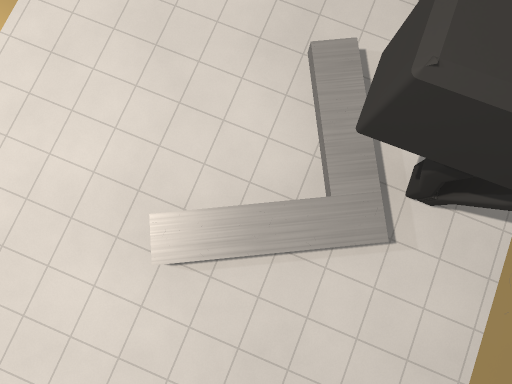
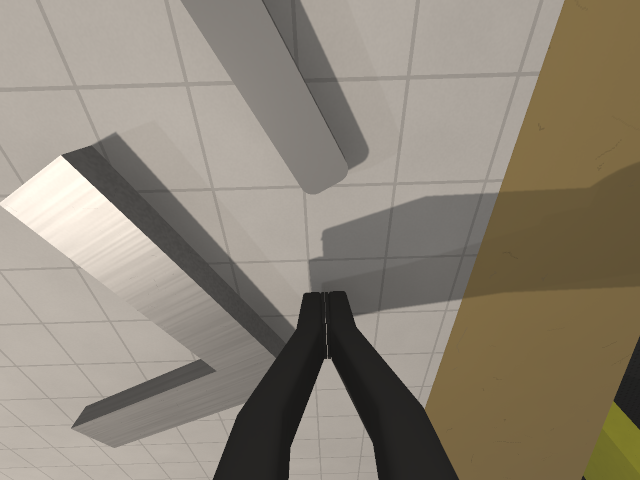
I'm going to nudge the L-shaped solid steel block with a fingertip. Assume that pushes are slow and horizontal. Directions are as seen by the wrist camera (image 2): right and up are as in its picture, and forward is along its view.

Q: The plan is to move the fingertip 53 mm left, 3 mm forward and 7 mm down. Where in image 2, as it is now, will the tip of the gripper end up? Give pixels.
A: [207, 324]

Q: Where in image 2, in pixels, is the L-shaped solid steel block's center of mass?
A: [177, 356]

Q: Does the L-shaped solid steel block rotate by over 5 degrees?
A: Yes
